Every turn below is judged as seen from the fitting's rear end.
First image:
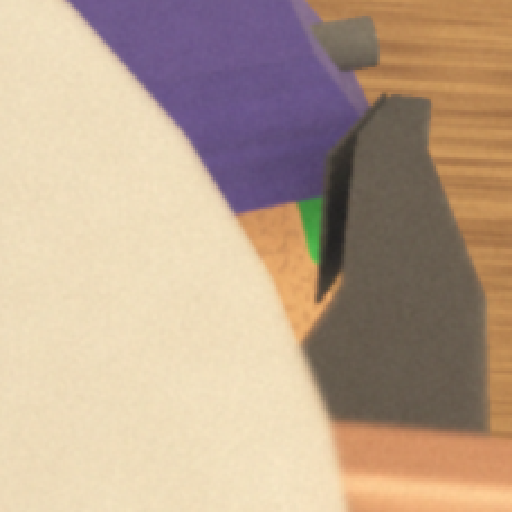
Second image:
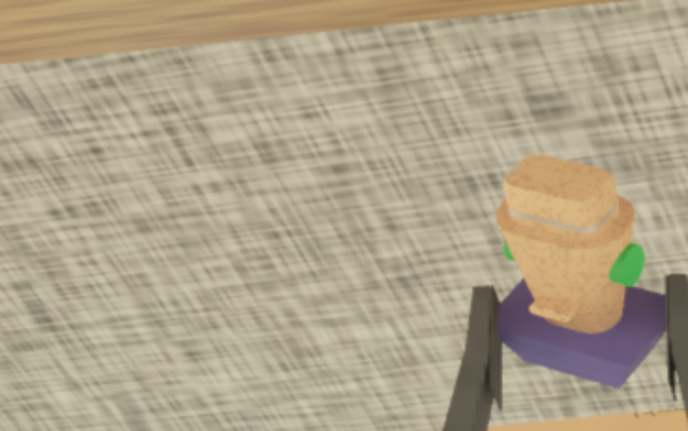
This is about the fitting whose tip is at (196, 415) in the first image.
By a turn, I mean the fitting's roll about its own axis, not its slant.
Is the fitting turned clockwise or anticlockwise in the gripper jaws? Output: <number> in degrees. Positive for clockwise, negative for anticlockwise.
-27
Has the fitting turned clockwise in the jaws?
no
